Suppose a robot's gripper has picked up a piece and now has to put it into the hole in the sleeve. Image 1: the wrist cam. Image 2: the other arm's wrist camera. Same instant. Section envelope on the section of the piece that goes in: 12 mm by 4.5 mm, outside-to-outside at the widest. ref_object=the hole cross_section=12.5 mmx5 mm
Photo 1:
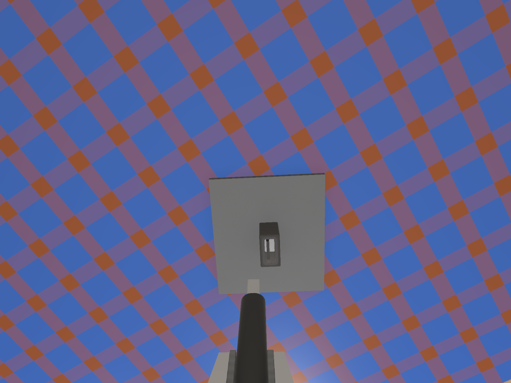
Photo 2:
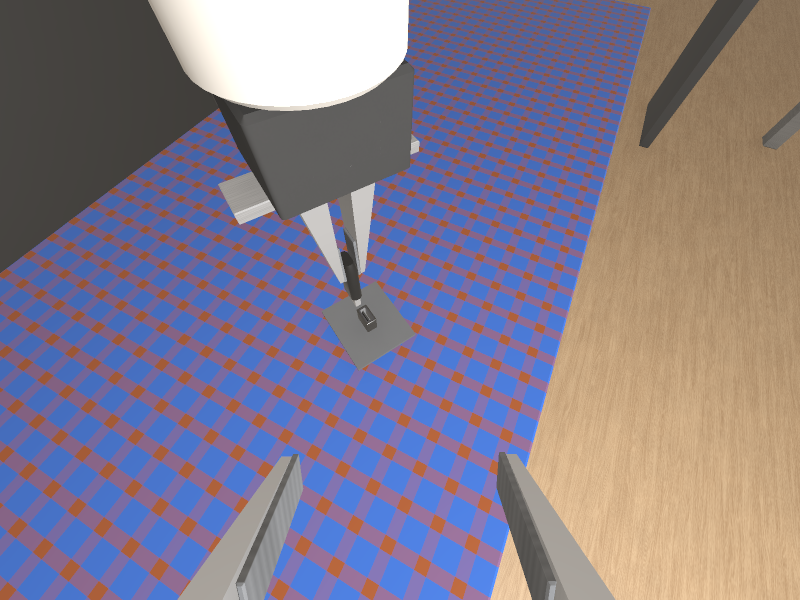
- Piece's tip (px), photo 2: (354, 299)
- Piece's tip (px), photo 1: (254, 292)
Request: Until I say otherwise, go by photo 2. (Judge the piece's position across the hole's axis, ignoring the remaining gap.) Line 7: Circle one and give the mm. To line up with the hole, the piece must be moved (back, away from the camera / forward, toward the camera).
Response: Back, away from the camera, 3.1 mm
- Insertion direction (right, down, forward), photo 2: [-0.02, 0.49, 0.87]
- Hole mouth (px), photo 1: (270, 251)
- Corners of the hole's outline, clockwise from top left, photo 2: (359, 310), (365, 307), (372, 318), (367, 321)
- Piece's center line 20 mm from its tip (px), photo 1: (253, 327)
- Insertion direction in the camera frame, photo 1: [0.01, -0.28, 0.96]
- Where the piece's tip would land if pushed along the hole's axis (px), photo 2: (359, 319)
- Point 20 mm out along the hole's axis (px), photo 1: (271, 272)
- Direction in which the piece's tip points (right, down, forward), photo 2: [-0.02, 0.49, 0.87]
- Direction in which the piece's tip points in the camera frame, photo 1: [0.01, -0.28, 0.96]
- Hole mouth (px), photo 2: (366, 314)
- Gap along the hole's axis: 33.7 mm
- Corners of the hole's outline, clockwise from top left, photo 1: (264, 239), (274, 238), (275, 262), (265, 263)
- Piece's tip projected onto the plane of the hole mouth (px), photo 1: (254, 252)
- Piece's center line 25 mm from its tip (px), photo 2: (351, 281)
